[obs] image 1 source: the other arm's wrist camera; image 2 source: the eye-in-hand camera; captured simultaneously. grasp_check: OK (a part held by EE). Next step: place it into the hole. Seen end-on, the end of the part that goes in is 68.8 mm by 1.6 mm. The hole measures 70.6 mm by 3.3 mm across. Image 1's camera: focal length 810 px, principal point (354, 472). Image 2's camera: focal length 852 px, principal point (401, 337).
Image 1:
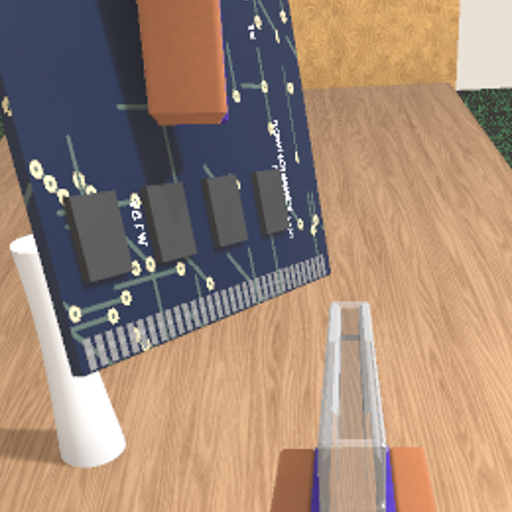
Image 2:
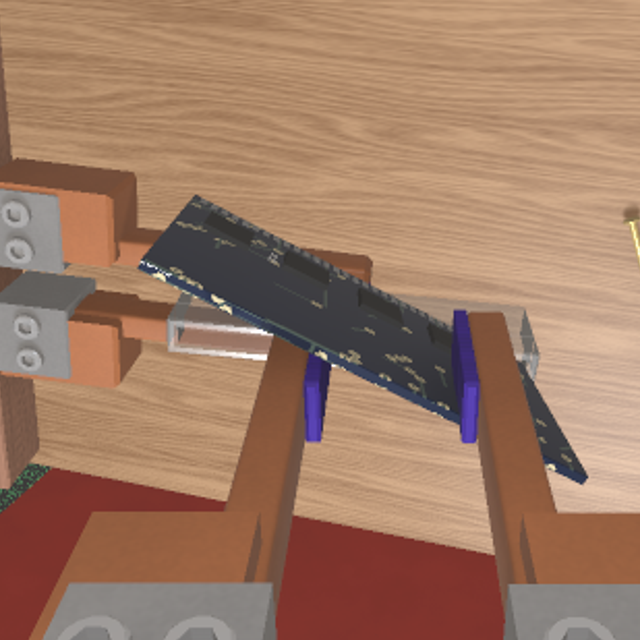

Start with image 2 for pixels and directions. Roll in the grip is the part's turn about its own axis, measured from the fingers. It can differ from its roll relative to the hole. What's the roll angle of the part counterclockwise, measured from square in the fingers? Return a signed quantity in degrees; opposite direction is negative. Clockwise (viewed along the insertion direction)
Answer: -28.8
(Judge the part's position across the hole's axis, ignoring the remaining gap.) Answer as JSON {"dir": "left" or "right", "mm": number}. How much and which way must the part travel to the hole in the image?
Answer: {"dir": "left", "mm": 1.0}
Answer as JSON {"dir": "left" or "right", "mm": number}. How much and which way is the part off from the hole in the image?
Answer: {"dir": "right", "mm": 1.0}
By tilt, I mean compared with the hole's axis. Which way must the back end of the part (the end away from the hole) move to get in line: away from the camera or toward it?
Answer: Away from the camera
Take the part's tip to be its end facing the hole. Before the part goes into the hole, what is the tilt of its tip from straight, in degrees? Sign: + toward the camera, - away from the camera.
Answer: -7.6°
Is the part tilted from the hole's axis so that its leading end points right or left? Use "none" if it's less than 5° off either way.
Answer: none
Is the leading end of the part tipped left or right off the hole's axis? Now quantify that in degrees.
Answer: Left, 3.3°
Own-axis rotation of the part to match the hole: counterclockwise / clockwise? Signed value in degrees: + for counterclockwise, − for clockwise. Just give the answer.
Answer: 23.2
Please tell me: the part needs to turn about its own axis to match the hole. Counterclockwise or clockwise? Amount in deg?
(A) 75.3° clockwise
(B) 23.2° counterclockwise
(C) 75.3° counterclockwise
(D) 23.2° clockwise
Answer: B
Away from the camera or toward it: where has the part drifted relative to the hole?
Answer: Toward it
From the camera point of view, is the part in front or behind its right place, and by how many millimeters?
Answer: In front, 17.6 mm
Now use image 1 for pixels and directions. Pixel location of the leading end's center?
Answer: (232, 314)
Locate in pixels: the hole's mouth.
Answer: (350, 353)
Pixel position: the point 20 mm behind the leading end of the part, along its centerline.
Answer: (204, 173)
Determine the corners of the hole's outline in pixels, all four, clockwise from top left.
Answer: (340, 304), (358, 304), (366, 436), (337, 437)
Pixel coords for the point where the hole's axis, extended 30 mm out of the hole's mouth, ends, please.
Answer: (346, 140)
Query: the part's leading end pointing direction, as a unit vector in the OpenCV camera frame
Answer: [0.15, 0.93, 0.35]
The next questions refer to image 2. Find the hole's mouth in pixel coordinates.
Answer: (354, 353)
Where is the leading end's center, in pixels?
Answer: (364, 286)
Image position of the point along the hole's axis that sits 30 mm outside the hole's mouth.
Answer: (346, 436)
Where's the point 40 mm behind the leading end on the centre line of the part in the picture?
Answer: (375, 364)
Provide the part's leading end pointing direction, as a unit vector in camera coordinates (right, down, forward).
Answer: [-0.08, -0.34, 0.94]
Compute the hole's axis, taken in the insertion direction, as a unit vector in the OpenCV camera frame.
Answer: [-0.01, -0.45, 0.89]
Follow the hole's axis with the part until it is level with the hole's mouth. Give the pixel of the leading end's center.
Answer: (365, 273)
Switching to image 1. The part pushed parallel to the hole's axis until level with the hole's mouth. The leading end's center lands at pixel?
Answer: (235, 353)
